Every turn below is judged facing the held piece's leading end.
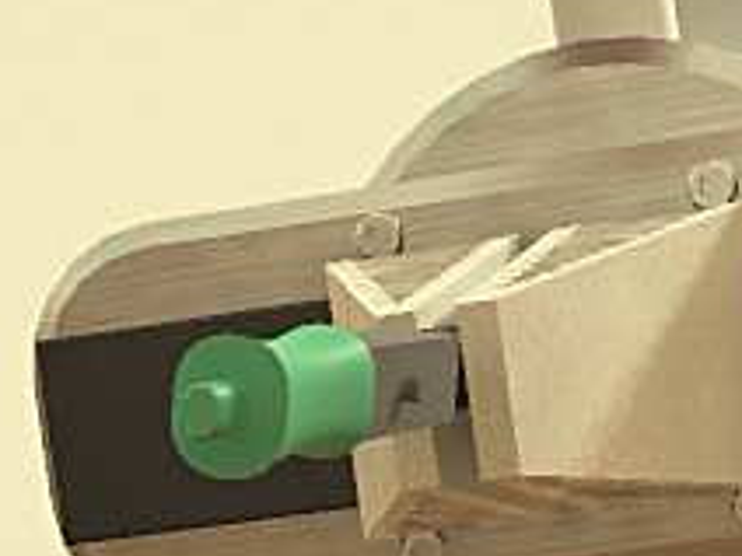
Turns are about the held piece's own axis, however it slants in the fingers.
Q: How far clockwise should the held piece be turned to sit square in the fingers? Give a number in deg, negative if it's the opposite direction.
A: -14
